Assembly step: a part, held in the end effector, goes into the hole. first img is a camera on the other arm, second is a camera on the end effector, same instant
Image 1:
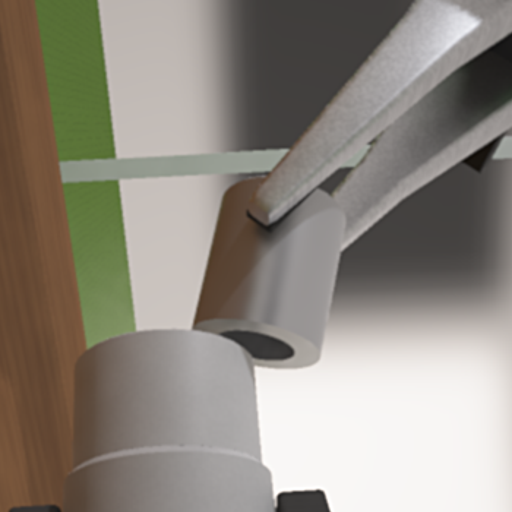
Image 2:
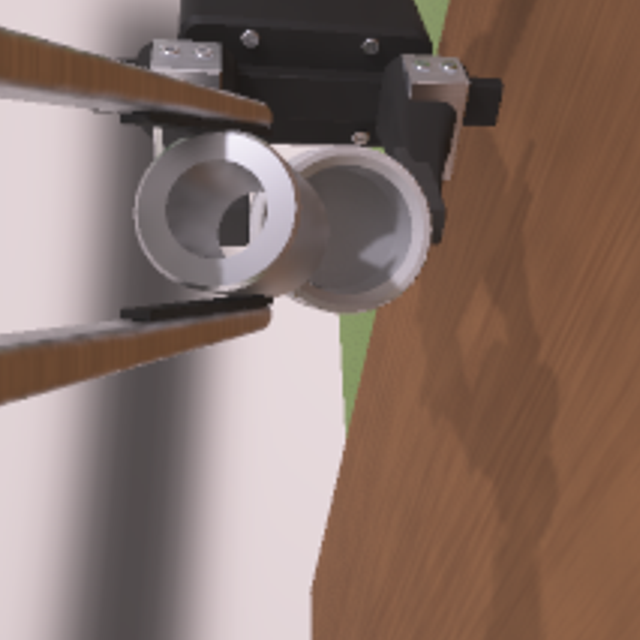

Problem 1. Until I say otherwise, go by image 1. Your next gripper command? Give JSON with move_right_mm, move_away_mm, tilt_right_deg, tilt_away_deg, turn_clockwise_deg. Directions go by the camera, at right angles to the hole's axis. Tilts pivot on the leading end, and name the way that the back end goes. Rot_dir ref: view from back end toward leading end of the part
{"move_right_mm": -18.1, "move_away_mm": -0.7, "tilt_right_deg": -16, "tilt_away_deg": 8, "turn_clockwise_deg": 0}
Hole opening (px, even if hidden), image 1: (165, 370)
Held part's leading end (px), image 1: (255, 346)
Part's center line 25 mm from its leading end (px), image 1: (278, 234)
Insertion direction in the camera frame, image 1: [0.07, 0.94, -0.34]
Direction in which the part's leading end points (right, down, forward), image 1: [-0.20, 0.96, -0.21]
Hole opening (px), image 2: (349, 229)
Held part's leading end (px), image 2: (260, 232)
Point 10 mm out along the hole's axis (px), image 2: (357, 230)
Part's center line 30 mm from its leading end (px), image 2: (217, 209)
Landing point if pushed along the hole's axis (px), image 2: (259, 231)
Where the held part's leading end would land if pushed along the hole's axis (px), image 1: (257, 367)
